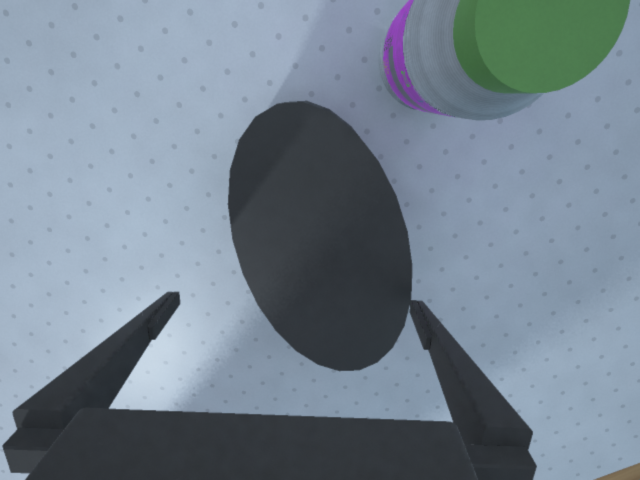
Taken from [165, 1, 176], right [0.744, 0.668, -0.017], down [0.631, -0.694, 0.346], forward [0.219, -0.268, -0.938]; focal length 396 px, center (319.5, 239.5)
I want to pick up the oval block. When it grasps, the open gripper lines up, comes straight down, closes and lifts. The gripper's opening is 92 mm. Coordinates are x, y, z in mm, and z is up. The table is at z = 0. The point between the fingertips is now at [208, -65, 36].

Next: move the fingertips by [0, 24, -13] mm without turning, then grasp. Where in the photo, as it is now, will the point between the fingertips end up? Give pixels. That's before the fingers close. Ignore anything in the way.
[333, 248]

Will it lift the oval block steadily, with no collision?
Yes.
